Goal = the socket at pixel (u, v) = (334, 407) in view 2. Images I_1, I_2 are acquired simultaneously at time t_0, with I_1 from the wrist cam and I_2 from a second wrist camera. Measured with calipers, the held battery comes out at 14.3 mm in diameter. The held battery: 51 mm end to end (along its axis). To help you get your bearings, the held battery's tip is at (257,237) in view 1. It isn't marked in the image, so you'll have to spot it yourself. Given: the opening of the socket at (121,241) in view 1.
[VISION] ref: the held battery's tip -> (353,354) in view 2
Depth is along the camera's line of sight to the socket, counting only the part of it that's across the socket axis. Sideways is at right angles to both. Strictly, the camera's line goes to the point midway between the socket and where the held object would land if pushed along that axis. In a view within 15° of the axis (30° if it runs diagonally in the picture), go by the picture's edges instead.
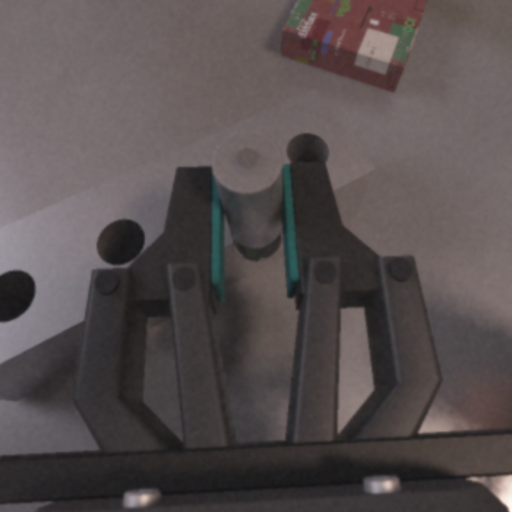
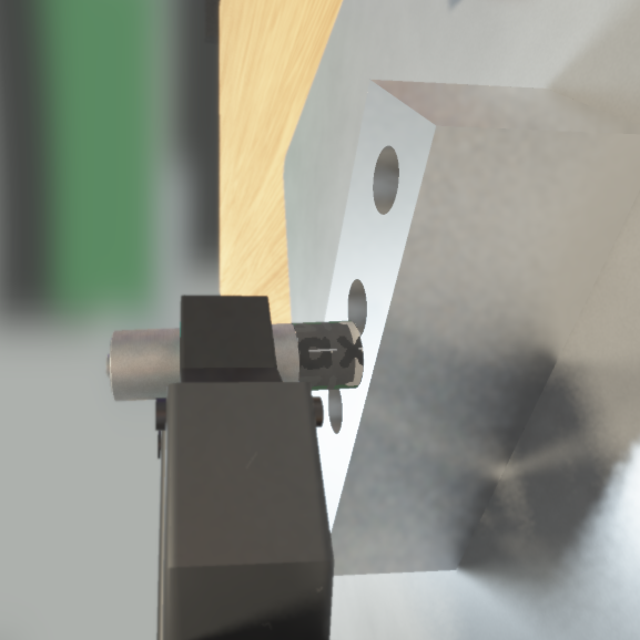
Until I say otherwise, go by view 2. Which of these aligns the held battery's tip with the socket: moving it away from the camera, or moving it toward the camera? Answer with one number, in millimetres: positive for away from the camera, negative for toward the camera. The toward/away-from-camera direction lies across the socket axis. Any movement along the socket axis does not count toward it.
39.9

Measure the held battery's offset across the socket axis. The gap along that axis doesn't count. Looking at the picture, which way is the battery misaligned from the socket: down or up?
Up

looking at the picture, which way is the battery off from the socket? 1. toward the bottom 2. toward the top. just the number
2

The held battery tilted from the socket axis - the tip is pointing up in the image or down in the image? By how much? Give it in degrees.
Up, 2 deg

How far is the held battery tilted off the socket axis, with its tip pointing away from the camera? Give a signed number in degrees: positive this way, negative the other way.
-1

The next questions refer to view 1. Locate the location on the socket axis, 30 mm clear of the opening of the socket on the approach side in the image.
(91,201)

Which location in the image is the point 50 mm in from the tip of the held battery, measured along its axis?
(247,159)

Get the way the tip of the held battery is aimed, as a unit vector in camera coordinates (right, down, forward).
[0.03, 0.51, 0.86]

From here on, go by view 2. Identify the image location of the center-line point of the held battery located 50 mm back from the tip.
(113,365)

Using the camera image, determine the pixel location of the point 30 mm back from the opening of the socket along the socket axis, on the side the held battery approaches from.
(228,408)

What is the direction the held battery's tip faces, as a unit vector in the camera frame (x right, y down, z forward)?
[1.00, -0.04, 0.09]

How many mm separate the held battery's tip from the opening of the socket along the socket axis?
7.1 mm

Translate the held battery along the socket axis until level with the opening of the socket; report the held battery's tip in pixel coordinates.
(386,354)

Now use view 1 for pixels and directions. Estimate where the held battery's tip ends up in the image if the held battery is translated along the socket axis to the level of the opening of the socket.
(257,245)
